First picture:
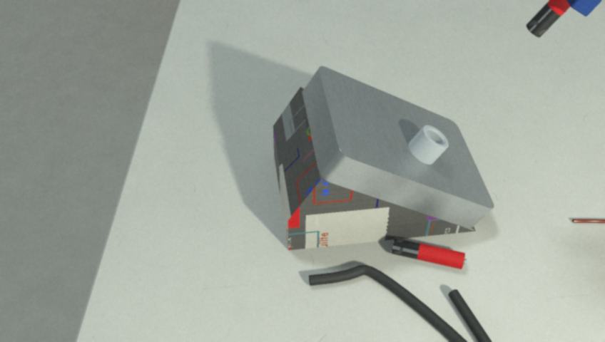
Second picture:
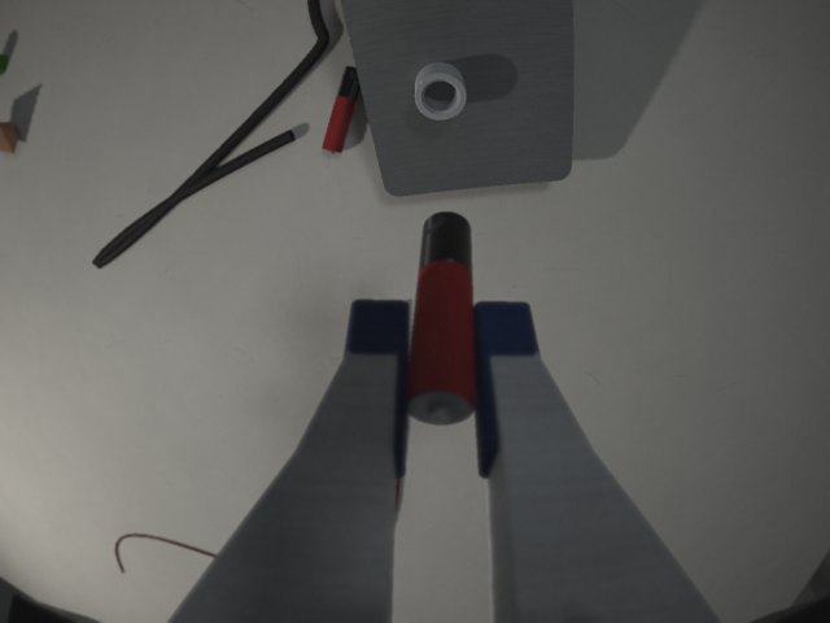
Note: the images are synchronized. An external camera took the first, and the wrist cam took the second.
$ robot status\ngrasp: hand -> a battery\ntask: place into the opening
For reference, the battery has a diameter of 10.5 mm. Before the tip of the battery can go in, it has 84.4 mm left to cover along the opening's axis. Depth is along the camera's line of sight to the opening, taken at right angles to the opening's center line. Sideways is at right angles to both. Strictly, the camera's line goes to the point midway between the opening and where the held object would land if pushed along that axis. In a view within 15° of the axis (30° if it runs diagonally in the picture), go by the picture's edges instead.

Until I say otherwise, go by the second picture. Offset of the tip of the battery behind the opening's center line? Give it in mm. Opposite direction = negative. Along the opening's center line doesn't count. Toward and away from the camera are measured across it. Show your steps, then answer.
The second picture: tip at [446, 230], opening at [440, 97]
The first picture: tip at [532, 31], opening at [436, 136]
Let g be the gap along the axis, d the offset away from the second picture's camera, and s the offset to the right in the second picture
s ≈ -1.6 mm
In the second picture it looks 28.3 mm out along the axis: 0.34 g + 0.94 d + 0.01 s = 28.3
In the first picture it looks 76.4 mm out along the axis: 0.91 g + 0.25 d + 0.32 s = 76.4
Solving: g = 84.7 mm, d = -0.5 mm
So: -0.5

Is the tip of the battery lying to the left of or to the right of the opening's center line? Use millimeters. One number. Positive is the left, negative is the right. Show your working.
Tip at [446, 230], opening at [440, 97]
Gap along the axis ≈ 84.4 mm
Pushed straight in, it lands at [436, 96]
Its miss has a component of 4.2 px to the left
Scale that way ≈ 2.7 px/mm
Offset = 4.2 / 2.7 = 1.6 mm
So: +1.6
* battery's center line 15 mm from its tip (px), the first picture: [553, 10]
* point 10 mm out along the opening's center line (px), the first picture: [446, 124]
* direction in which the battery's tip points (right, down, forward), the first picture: [-0.51, 0.62, 0.60]
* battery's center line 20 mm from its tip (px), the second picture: [444, 295]
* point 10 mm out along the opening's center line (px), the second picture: [442, 106]
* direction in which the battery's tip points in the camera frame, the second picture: [0.07, -0.73, 0.68]
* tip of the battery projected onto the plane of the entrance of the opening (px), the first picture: [436, 137]
